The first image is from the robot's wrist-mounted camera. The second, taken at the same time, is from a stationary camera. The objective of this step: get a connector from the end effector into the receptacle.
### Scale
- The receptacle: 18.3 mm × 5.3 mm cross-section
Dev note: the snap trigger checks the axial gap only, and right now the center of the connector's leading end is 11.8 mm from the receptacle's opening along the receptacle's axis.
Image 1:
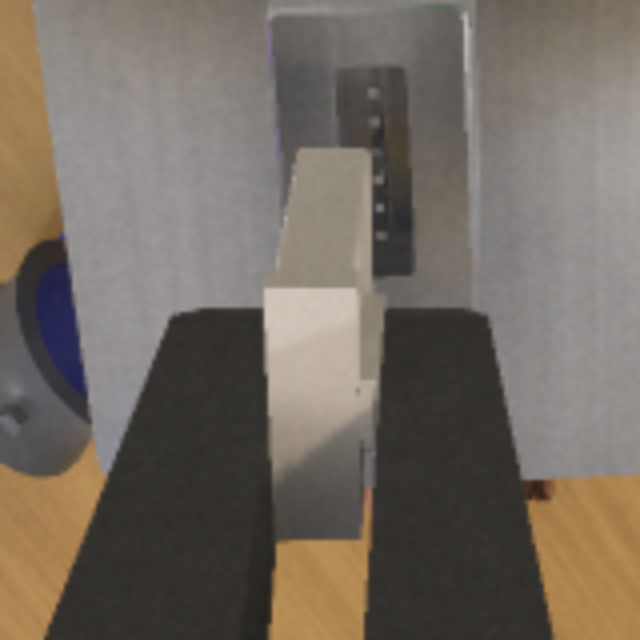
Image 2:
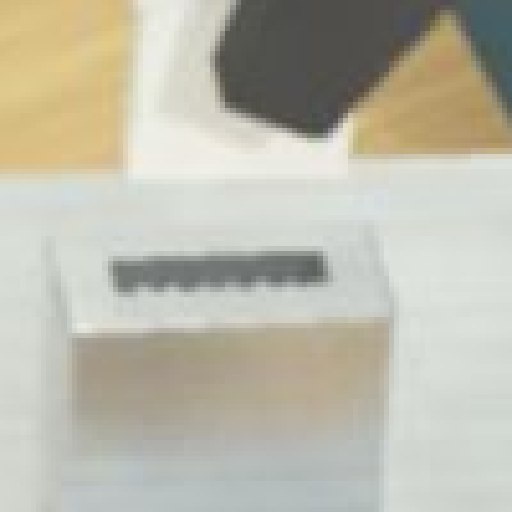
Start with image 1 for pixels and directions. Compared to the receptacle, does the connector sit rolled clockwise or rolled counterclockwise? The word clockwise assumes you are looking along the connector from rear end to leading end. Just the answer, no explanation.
clockwise

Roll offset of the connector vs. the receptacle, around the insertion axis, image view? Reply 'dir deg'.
cw 2

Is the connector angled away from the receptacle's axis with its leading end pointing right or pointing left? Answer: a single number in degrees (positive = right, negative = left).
0

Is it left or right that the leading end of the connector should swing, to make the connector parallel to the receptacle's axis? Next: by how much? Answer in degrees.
0 degrees

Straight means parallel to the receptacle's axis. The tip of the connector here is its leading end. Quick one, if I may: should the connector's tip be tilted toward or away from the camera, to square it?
Away

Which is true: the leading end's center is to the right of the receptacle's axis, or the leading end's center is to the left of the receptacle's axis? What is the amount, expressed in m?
0.002 m left

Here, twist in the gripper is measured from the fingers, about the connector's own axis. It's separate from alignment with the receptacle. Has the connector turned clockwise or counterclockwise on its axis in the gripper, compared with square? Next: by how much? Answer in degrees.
0 degrees
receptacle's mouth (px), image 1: (376, 174)
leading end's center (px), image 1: (337, 256)
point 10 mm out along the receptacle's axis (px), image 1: (368, 240)
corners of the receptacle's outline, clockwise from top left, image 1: (333, 67), (406, 65), (416, 275), (348, 278)
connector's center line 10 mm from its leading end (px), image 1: (325, 339)
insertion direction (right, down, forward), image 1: [-0.11, -0.43, 0.90]
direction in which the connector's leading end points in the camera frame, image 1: [-0.11, -0.46, 0.88]
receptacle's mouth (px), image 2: (218, 271)
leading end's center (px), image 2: (232, 166)
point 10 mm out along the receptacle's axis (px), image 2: (225, 170)
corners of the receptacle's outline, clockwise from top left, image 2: (105, 259), (321, 249), (332, 284), (114, 294)
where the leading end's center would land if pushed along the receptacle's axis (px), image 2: (225, 285)
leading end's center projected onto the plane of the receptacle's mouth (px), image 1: (348, 177)
